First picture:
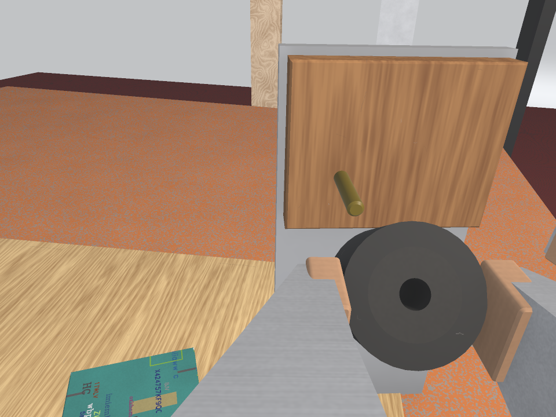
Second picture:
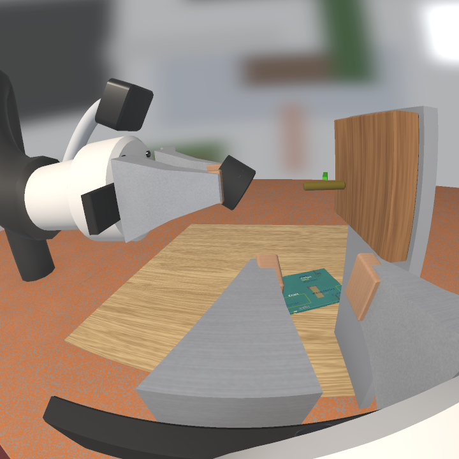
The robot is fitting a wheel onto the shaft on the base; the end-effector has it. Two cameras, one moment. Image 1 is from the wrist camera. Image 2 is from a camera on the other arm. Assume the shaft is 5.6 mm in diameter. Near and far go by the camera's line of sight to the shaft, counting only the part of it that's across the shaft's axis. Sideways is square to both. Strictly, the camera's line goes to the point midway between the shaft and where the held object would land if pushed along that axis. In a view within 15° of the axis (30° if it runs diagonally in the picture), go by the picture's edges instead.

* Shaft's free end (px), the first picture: (356, 209)
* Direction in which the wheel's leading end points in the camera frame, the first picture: [-0.03, 0.12, 0.99]
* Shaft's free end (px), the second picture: (303, 186)
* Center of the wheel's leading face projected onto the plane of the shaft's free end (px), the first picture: (353, 214)
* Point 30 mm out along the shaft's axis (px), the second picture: (254, 188)
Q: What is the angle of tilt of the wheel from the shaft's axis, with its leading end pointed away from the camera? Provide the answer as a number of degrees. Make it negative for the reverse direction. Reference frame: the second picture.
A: 7
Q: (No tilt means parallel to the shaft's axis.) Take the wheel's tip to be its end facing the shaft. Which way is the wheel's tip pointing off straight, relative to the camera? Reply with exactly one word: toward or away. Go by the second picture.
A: away
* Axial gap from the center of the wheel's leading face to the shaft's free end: 36 mm
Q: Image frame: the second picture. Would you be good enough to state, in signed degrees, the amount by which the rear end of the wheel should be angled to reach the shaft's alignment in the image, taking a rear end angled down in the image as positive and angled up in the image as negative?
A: +34°
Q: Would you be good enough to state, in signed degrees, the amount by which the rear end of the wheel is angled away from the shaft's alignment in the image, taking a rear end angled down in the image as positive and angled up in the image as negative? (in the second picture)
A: -34°
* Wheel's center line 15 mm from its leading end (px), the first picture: (407, 292)
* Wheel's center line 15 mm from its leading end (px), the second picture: (222, 178)
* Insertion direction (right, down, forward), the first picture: [-0.05, -0.47, 0.88]
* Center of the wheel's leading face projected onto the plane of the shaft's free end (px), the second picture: (303, 188)
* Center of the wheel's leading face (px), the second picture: (244, 191)
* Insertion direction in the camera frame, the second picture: [1.00, -0.05, -0.08]
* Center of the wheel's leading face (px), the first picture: (385, 286)
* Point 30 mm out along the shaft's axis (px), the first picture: (382, 266)
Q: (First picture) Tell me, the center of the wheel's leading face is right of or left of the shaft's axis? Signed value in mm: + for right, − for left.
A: -1
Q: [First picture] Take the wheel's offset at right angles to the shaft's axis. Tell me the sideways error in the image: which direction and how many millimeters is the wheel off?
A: Left, 1 mm
